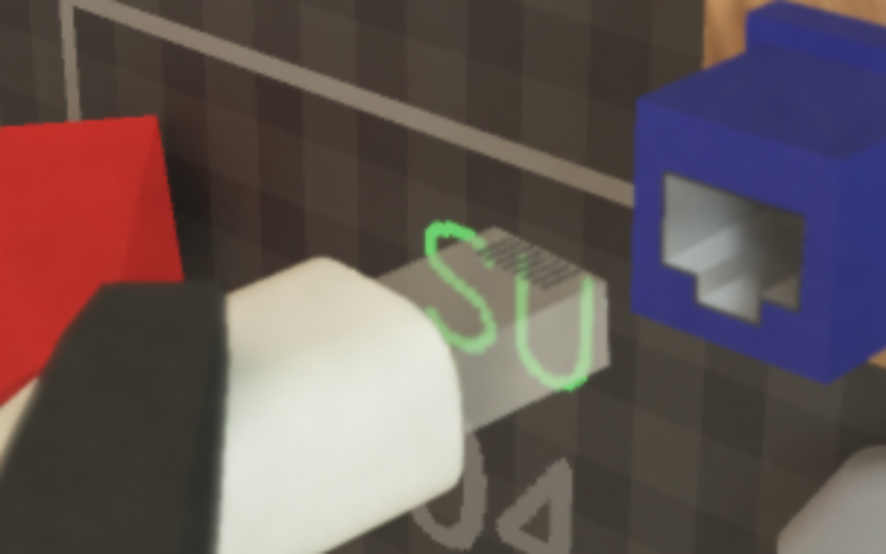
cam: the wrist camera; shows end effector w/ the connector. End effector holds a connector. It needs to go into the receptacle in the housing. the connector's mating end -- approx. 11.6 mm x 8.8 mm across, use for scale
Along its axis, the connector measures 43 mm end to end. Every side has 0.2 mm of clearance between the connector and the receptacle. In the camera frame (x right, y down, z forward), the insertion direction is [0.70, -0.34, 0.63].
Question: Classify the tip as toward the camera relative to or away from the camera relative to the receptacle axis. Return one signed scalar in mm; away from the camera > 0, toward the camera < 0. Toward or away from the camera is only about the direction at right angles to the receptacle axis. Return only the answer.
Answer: 3.2
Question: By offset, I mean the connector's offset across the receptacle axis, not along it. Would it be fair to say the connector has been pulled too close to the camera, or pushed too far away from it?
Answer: pushed
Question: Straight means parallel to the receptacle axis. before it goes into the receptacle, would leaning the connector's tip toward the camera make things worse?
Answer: yes
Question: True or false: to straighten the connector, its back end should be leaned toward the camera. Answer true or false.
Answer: true
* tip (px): [553, 293]
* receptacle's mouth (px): [730, 240]
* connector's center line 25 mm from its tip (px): [264, 426]
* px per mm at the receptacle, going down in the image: 13.7
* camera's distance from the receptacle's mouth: 18.2 cm
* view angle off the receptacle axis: 42 degrees
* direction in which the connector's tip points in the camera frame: [0.79, -0.36, 0.50]
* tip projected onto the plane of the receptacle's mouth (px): [686, 226]
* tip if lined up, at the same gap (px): [598, 309]
